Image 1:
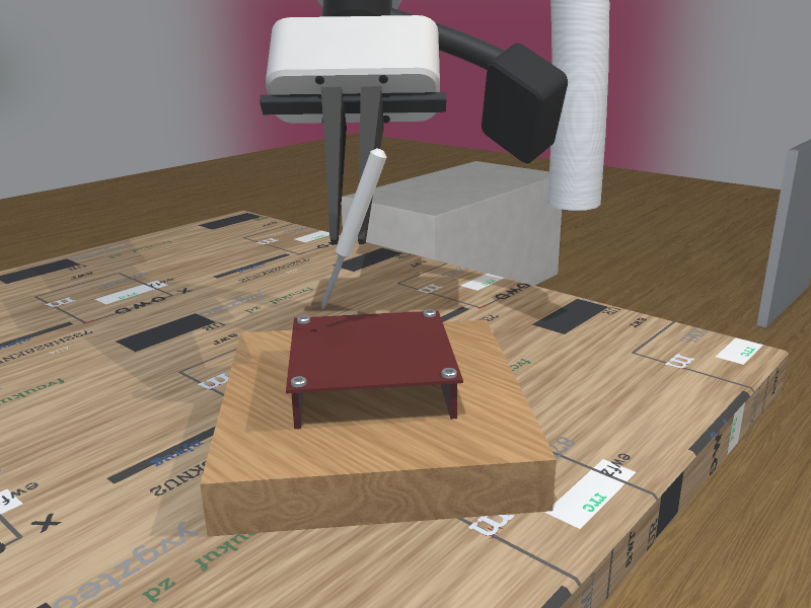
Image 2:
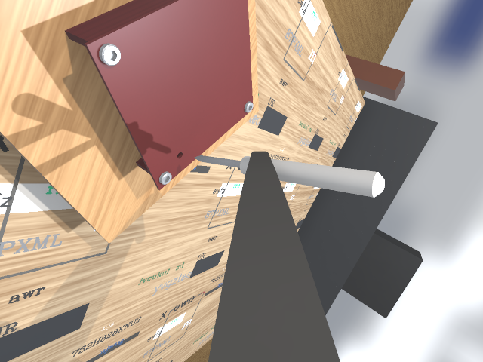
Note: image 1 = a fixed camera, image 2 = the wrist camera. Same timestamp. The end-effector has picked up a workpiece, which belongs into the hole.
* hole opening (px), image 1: (313,330)
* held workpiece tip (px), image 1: (322,309)
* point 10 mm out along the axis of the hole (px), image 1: (312,312)
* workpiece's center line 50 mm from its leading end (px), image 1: (353,223)
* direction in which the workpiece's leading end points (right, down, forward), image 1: [-0.35, 0.84, 0.41]
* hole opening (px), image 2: (179,155)
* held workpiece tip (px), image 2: (194,157)
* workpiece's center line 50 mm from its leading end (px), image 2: (278,170)
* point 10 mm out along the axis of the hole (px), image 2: (193,163)
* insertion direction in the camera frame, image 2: [-0.78, -0.45, 0.43]
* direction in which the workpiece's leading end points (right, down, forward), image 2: [-0.76, -0.14, 0.63]
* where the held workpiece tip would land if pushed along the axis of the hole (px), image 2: (178,147)
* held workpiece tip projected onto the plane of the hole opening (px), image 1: (323,330)
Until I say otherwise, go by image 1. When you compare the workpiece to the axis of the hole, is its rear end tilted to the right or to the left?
right
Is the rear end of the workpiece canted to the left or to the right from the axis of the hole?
right
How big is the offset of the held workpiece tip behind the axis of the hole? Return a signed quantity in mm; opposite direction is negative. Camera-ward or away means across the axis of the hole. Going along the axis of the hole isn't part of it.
-1
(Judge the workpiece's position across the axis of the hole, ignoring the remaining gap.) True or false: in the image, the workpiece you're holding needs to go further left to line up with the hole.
True
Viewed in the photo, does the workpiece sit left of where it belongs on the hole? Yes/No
No
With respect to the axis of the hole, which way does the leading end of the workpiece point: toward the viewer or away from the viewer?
away
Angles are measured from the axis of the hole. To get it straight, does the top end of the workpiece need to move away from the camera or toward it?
Away
